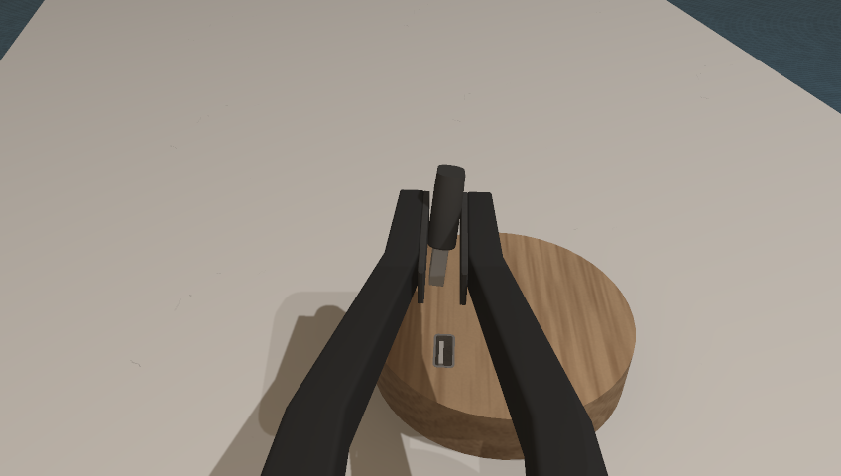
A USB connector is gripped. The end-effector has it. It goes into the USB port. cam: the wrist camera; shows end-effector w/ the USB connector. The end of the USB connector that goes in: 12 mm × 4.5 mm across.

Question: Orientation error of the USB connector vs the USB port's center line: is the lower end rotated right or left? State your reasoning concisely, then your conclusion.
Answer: Lower end at (436, 278)
30 mm back along its center line: (449, 184)
If it were straight, that would be at (438, 196)
The difference has a component of 10.5 px right
At about 3.51 px/mm, that's 10.5 / 3.51 = 3.0 mm
Its top leans asin(3.0 / 30) = 6° that way, so its lower end points left
Final answer: Left

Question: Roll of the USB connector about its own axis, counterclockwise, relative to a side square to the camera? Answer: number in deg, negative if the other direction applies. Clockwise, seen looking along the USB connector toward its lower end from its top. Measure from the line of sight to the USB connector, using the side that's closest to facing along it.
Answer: 3

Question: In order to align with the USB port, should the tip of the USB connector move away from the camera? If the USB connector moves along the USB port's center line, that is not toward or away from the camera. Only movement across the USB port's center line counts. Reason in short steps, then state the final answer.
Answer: Lower end at (436, 278), USB port at (444, 350)
Gap along the axis ≈ 22.9 mm
Pushed straight in, it lands at (434, 331)
Its miss has a component of 19.0 px away from the camera
Scale that way ≈ 2.26 px/mm
Offset = 19.0 / 2.26 = 8.4 mm
Final answer: No

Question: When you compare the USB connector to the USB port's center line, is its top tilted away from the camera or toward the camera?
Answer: Away
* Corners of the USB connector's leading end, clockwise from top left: (429, 269), (443, 271), (443, 287), (428, 285)
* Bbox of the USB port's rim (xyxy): [435, 335, 452, 366]
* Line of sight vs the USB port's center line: 43 deg
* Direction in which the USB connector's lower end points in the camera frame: [-0.12, 0.93, 0.35]
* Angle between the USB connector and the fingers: 107 deg
